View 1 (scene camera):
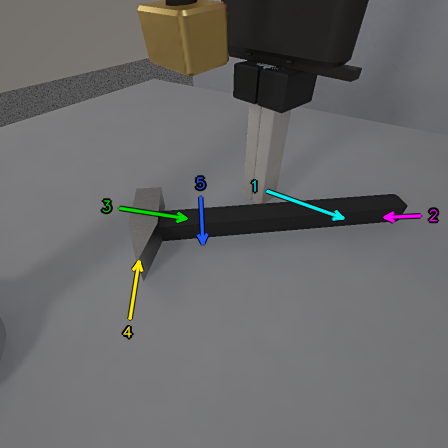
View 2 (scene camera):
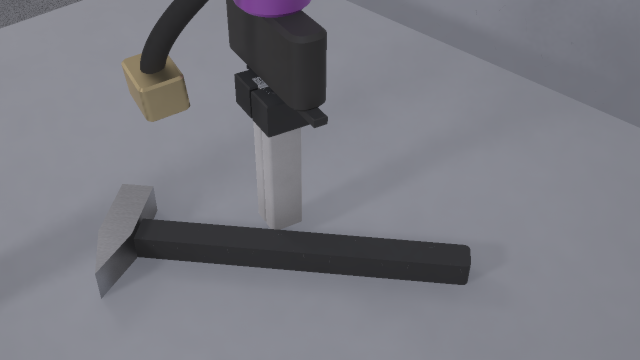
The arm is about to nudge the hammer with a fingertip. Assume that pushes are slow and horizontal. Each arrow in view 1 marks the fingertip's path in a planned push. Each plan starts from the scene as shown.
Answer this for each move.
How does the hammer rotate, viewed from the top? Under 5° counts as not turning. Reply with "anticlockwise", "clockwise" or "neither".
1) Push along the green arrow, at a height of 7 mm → clockwise
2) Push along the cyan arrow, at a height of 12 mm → clockwise
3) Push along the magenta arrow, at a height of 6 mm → neither
